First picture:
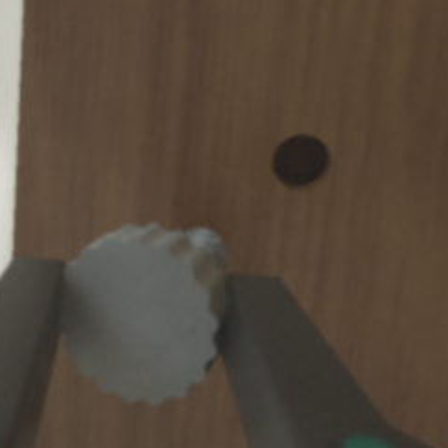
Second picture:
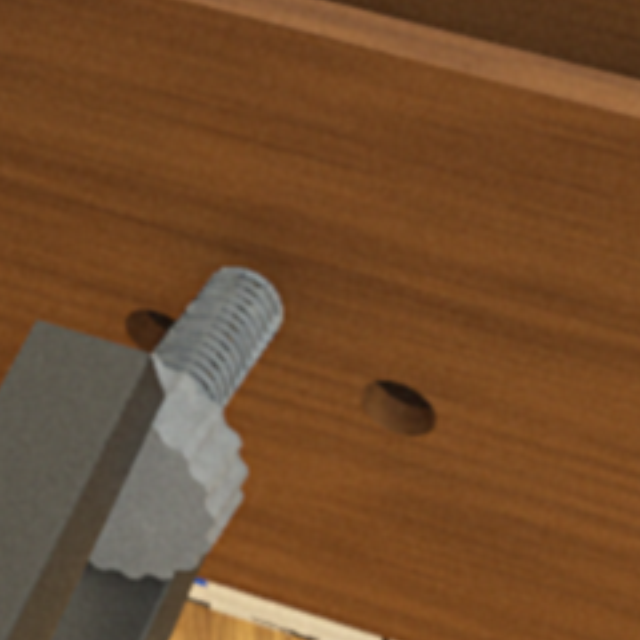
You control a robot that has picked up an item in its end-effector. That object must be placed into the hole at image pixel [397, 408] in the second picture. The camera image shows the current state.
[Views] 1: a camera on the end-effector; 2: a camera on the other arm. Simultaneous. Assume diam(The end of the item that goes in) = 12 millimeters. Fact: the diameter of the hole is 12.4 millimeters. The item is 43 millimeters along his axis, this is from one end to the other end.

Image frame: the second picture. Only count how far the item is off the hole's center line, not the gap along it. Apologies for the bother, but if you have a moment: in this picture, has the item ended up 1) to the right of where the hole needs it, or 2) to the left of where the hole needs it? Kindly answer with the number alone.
2

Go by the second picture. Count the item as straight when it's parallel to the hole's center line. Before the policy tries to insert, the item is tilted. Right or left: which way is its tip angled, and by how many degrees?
Right, 4.3 degrees

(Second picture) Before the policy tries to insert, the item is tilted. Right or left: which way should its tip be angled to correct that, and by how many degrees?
Left, 4.3 degrees

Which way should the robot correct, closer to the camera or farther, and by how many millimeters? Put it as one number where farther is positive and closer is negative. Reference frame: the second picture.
+11.4 mm

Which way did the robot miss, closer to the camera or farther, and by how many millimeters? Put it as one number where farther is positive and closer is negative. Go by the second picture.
-11.4 mm

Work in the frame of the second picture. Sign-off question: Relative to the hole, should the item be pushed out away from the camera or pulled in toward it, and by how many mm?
Out away from the camera, 11.4 mm

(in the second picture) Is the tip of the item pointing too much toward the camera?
No

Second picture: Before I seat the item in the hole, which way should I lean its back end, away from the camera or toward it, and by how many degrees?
Away from the camera, by 12.4 degrees.

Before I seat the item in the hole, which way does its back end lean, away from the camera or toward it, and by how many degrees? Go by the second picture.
Toward the camera, by 12.4 degrees.
